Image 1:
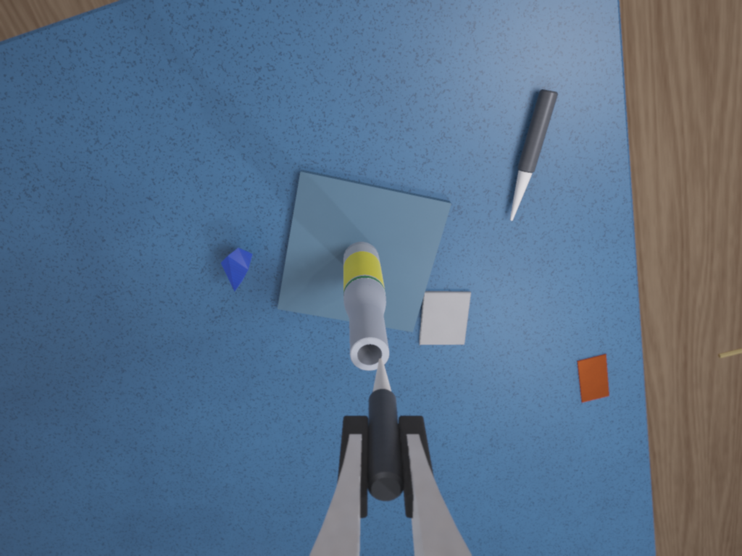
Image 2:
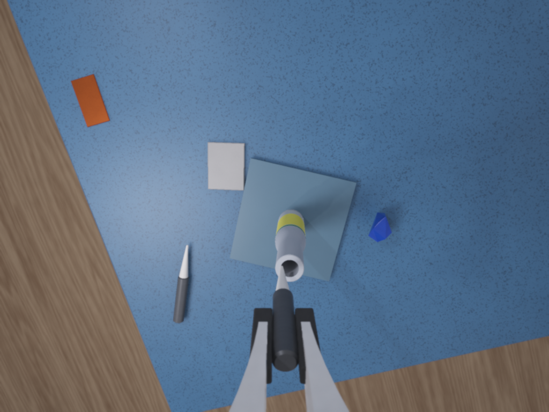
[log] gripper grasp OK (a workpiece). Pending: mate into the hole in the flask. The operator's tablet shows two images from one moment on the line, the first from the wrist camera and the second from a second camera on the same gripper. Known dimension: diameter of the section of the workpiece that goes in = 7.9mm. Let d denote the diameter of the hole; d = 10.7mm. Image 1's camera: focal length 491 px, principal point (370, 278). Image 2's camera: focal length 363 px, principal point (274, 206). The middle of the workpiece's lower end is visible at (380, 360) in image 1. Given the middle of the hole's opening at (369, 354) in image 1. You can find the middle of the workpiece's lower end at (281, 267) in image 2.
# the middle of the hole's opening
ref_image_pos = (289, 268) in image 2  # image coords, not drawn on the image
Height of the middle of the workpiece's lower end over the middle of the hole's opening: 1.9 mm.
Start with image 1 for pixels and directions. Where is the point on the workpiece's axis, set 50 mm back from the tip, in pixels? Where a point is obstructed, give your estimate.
(383, 432)
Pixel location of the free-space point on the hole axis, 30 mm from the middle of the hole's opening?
(373, 400)
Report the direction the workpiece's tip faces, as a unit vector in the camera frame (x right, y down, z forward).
[0.00, -0.31, 0.95]
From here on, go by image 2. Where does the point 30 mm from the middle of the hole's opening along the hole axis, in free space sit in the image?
(289, 291)
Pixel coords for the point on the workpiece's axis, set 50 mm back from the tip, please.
(283, 321)
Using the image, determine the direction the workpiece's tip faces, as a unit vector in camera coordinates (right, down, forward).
[0.00, -0.31, 0.95]
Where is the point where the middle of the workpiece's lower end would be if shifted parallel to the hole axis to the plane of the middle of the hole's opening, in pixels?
(281, 265)
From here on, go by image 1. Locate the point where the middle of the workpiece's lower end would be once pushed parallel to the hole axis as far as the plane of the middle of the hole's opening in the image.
(380, 357)
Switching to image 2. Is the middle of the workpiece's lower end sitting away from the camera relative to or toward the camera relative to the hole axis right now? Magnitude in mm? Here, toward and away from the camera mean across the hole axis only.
toward, 1.3 mm
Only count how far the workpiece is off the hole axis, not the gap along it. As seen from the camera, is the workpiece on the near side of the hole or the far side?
near
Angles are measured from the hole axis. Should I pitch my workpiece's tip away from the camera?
Yes.
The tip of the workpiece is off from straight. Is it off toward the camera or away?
toward
